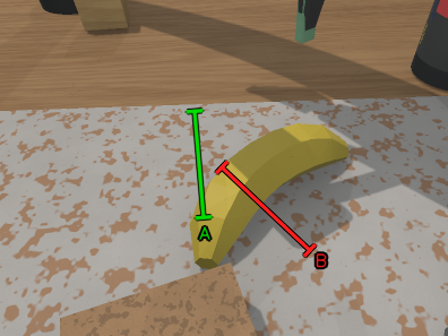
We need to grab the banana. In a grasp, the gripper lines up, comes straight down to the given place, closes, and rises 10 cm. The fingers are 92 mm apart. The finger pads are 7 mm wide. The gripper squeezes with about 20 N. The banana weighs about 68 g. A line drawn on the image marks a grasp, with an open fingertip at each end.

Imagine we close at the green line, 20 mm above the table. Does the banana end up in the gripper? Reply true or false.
false
